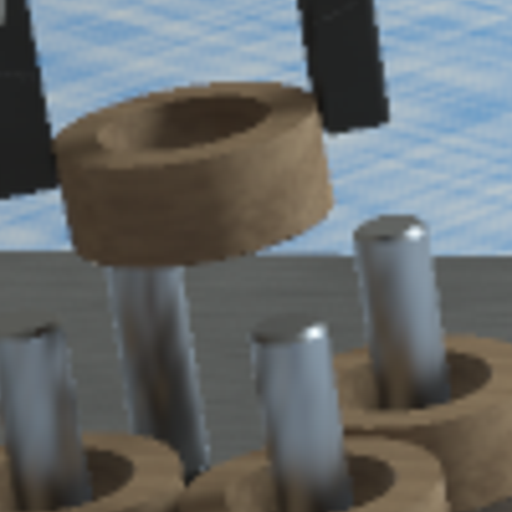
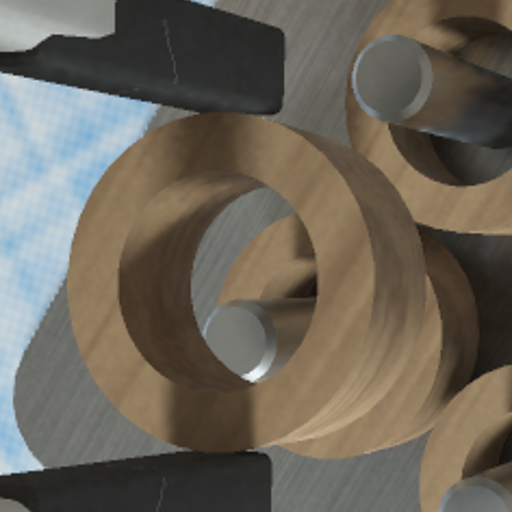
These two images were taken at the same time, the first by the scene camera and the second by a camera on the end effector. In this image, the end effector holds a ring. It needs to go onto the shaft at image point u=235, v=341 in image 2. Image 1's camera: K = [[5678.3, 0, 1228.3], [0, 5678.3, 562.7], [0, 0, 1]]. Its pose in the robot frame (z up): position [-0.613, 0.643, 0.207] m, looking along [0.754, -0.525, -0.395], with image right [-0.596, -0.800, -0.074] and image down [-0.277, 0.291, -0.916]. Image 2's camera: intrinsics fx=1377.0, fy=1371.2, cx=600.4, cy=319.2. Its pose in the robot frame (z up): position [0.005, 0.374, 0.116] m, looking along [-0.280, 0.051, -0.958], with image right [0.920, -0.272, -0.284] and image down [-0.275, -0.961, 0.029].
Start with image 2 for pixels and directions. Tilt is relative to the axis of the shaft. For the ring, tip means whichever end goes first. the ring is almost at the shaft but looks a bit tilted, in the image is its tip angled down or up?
its tip is angled down.
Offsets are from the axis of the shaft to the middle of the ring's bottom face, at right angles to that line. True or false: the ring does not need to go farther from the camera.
False
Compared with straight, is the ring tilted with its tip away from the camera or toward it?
It's tilted with its tip away from the camera.
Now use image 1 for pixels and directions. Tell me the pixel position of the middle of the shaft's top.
x=286, y=324
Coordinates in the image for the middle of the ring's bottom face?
x=204, y=224
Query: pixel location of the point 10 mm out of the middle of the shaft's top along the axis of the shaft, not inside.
x=274, y=239
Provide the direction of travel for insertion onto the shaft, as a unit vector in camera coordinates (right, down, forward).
[0.07, 0.92, 0.39]
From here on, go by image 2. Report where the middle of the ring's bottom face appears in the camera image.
x=281, y=286
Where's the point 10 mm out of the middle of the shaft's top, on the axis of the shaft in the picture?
x=179, y=346
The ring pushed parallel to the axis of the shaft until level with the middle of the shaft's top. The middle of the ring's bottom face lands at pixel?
x=330, y=285
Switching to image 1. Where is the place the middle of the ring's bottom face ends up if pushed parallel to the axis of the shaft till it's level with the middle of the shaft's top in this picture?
x=216, y=304
